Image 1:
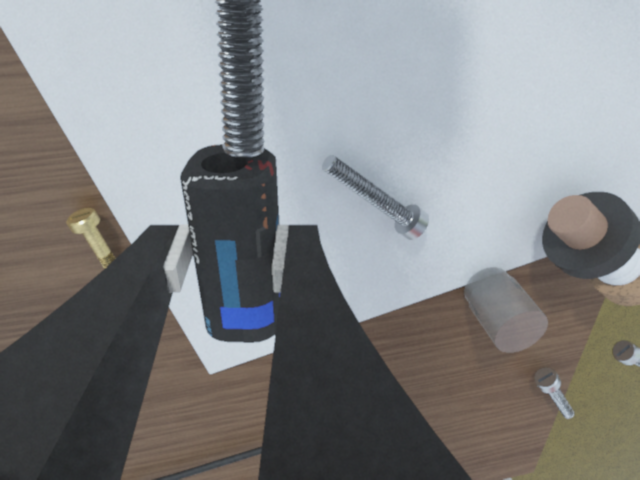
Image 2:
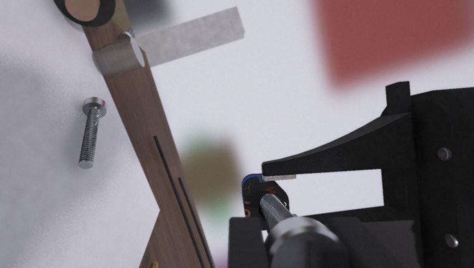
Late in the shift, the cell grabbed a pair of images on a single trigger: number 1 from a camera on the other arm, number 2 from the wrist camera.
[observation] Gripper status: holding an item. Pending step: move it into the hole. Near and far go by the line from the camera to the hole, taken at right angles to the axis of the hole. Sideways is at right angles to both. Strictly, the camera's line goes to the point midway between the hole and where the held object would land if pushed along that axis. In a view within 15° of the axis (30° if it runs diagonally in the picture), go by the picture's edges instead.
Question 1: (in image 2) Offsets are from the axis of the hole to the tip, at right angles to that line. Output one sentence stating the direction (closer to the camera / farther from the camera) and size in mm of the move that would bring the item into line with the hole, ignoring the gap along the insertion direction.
Move it 3.6 mm farther from the camera.
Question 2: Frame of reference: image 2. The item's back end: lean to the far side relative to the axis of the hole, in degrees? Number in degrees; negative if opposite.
-3
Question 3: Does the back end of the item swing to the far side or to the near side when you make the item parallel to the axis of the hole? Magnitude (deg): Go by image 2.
far side, 3 degrees
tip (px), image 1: (243, 149)
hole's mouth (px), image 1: (224, 162)
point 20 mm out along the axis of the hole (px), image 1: (212, 56)
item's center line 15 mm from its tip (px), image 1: (241, 70)
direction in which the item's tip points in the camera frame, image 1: [-0.05, 0.83, 0.55]
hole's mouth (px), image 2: (269, 211)
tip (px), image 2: (269, 203)
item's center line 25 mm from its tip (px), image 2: (280, 220)
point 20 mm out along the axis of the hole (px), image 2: (278, 228)
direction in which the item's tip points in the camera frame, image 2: [0.02, 0.05, 1.00]
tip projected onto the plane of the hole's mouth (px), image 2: (268, 201)
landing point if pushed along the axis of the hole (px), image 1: (245, 162)
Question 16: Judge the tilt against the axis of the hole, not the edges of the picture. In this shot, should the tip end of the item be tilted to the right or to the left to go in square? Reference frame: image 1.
It should be tilted to the right.
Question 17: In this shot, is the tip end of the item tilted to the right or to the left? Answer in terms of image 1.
It's tilted to the left.
